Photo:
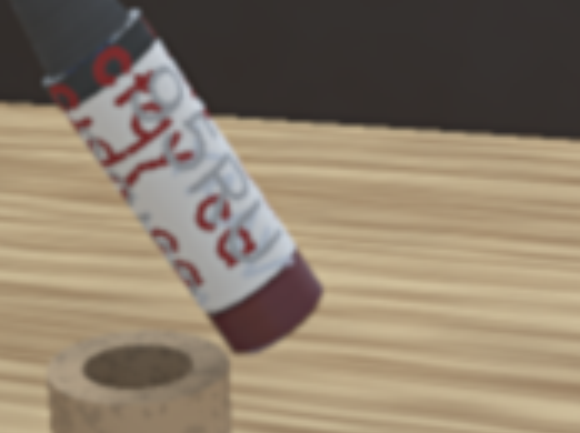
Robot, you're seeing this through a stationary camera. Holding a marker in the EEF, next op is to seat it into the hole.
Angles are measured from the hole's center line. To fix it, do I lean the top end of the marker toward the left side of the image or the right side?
Right side

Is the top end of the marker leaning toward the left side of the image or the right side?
Left side

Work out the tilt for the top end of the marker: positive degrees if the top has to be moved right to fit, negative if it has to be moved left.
+32°

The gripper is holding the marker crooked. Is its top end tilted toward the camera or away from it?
away

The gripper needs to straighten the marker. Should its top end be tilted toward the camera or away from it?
toward

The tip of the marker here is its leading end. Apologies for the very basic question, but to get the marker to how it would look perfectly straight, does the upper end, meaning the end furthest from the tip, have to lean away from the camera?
No

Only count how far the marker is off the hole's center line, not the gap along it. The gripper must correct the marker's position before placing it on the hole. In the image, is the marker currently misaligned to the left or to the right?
To the right
